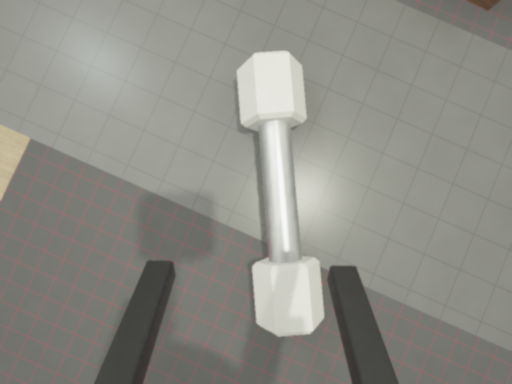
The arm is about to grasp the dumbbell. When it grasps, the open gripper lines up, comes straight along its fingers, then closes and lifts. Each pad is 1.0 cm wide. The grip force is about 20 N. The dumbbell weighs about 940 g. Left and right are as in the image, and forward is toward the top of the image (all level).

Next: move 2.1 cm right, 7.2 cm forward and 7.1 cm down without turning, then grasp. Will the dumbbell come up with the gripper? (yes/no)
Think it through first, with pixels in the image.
Open fingertips: (235, 137) and (331, 139)
Their height above the table: 4.6 cm
Way in: clear.
Between the pads: nothing. They close 1.2 cm short of it.
Answer: no

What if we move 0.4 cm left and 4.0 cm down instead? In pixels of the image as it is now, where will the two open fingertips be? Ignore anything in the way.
(187, 253) and (303, 256)

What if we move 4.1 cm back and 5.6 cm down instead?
(198, 318) and (305, 321)
